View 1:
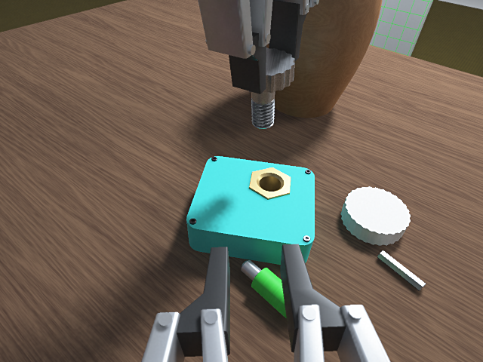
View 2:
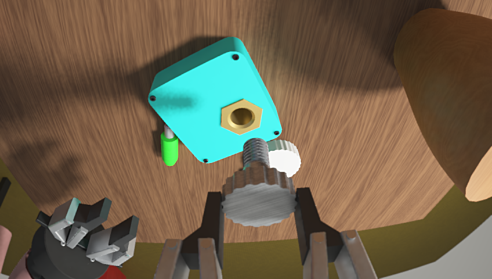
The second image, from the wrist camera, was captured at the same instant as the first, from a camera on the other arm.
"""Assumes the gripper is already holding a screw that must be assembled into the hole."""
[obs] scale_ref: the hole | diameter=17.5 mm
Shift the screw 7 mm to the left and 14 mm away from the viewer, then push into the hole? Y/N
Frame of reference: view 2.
No. Swing the screw's rear end 3.5 degrees to the right and 3.5 degrees away from the viewer, pivoting on its tip. Then make that move, and slide it straight in.
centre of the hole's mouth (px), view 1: (270, 181)
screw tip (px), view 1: (262, 122)
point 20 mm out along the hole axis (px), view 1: (273, 162)
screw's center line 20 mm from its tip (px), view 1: (263, 97)
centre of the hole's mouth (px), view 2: (241, 118)
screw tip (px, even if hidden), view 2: (255, 146)
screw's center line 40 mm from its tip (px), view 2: (258, 198)
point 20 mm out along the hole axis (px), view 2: (243, 136)
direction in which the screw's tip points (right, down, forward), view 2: [-0.02, -0.65, 0.76]
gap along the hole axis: 46 mm
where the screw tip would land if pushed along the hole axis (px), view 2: (248, 102)
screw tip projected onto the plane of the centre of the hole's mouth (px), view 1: (257, 170)
